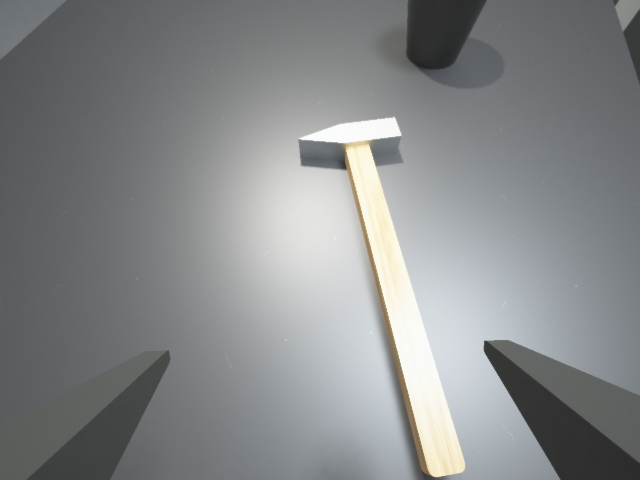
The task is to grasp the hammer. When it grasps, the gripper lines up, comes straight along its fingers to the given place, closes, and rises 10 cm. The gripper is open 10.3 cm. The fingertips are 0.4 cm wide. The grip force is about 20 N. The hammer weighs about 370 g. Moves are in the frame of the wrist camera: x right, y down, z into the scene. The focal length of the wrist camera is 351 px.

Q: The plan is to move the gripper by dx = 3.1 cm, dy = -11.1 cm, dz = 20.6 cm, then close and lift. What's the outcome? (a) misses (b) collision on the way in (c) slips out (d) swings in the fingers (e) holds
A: e
